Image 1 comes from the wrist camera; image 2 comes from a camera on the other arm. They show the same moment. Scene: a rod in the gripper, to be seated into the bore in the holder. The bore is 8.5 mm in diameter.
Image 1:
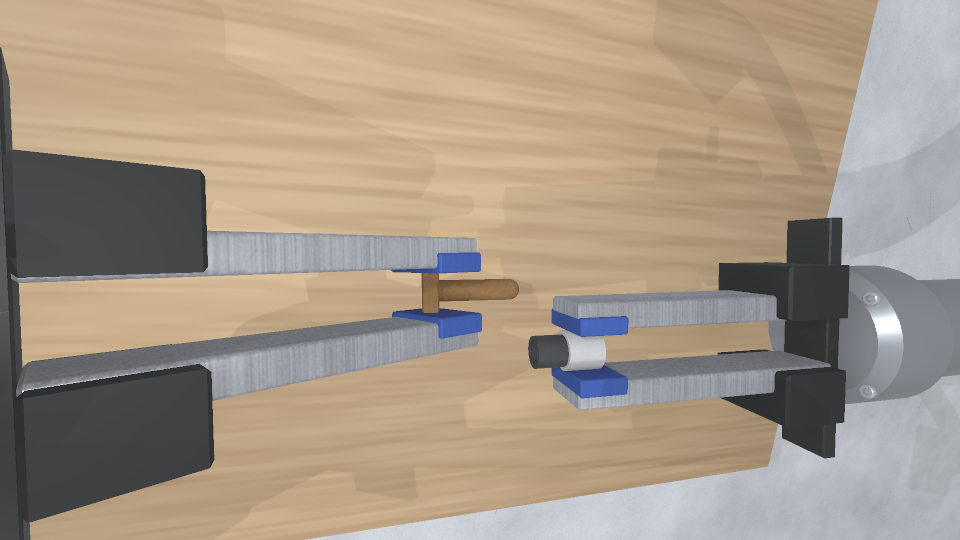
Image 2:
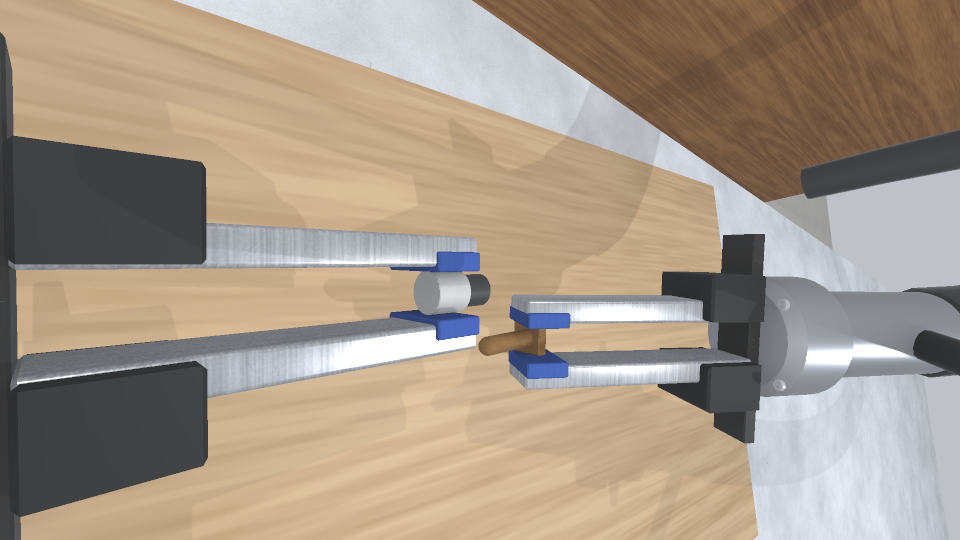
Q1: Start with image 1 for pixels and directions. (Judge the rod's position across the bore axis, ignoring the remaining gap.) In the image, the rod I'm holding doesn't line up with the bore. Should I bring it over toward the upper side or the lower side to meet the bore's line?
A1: lower

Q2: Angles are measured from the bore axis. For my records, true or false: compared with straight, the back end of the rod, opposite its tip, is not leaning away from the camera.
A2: False

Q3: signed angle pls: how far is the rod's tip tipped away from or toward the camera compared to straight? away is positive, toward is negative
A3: -4°
